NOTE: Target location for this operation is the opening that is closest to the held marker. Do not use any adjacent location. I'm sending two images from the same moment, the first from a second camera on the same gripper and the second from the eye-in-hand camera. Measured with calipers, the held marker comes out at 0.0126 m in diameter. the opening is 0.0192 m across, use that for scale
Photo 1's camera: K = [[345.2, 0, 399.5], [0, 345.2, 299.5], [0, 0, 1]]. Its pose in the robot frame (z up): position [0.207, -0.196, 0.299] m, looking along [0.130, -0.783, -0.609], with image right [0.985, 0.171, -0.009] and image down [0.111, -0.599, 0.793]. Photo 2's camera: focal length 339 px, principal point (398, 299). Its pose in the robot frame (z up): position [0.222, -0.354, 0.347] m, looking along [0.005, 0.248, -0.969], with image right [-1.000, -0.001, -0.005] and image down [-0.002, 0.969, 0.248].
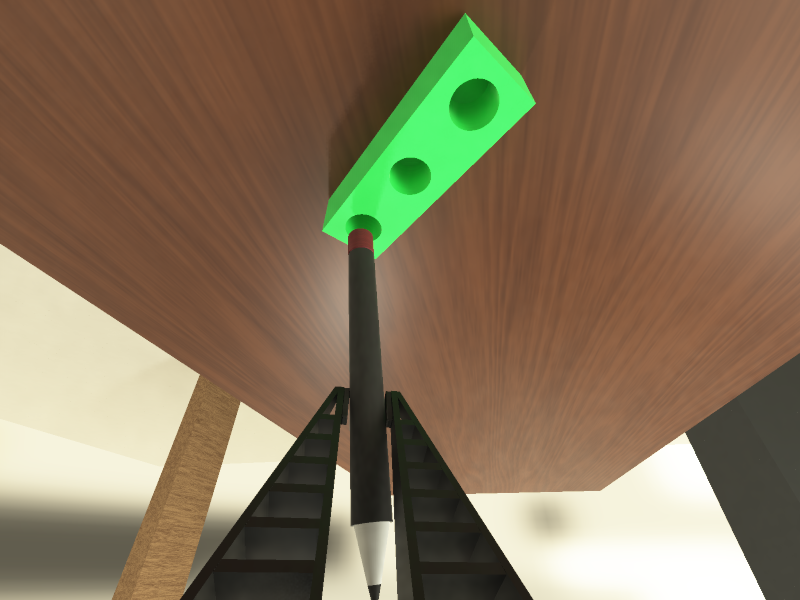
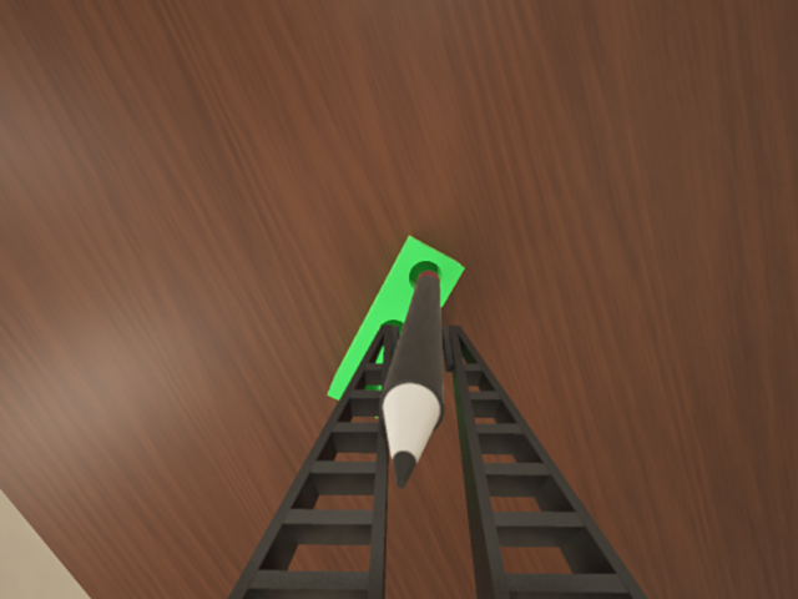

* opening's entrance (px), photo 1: (363, 228)
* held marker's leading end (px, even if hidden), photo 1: (360, 236)
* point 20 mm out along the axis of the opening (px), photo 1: (360, 256)
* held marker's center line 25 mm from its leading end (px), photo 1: (361, 273)
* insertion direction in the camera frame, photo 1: [0.01, -0.79, 0.61]
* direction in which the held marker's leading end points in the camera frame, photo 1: [-0.10, -0.80, 0.59]
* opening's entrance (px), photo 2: (425, 277)
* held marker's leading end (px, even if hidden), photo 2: (428, 281)
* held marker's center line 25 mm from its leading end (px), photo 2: (427, 292)
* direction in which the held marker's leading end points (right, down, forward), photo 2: [0.11, -0.25, 0.96]
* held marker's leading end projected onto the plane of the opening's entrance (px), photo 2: (427, 279)
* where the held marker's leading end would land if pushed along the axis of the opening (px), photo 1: (361, 227)
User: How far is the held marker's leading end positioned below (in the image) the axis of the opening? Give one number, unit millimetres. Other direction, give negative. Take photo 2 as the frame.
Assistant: 1
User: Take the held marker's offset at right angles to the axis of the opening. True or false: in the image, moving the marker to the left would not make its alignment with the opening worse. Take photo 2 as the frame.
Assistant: True
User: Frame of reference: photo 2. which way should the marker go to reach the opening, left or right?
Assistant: left
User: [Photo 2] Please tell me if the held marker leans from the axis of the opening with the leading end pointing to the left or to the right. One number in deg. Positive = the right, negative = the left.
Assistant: 6
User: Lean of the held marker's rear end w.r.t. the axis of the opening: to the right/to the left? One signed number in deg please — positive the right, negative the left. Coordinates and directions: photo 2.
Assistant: -6
